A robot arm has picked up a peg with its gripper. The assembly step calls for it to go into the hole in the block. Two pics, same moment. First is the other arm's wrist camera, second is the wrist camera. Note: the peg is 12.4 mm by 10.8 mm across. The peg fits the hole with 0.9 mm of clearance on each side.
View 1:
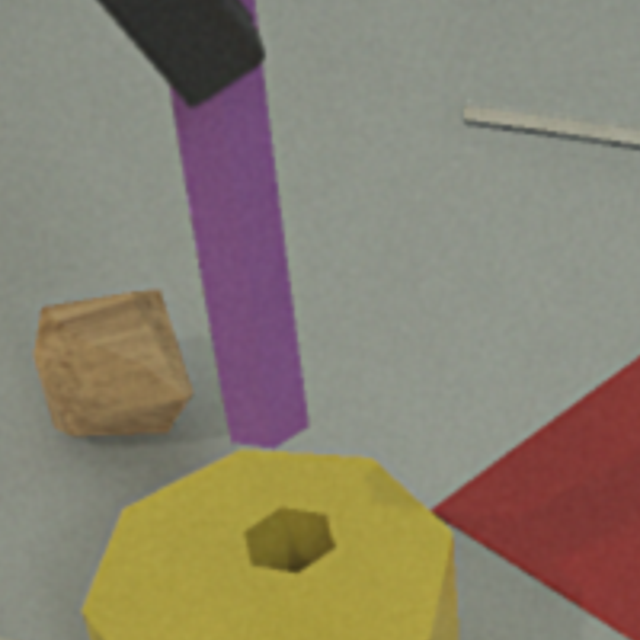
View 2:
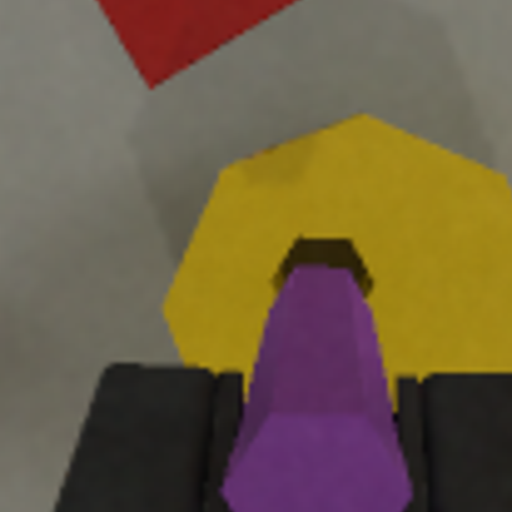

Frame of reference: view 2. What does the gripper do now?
It's lined up and straight, so push it straight in.
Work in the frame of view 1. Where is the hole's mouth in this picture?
(289, 539)
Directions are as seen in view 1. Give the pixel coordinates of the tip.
(266, 420)
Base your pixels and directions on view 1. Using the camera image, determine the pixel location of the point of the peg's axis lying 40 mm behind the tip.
(228, 170)
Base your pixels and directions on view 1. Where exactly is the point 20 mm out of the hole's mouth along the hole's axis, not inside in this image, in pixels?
(272, 436)
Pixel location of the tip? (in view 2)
(320, 311)
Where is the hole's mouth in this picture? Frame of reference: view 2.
(322, 283)
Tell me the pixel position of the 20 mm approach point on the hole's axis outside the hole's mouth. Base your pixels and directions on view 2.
(321, 304)
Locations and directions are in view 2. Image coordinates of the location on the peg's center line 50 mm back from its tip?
(318, 395)
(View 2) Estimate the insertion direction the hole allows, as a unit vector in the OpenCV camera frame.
[-0.01, 0.05, 1.00]
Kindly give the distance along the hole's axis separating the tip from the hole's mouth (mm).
22.9 mm
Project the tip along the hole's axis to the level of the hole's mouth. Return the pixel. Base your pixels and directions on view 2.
(321, 286)
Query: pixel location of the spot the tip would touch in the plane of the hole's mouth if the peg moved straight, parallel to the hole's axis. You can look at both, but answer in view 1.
(286, 539)
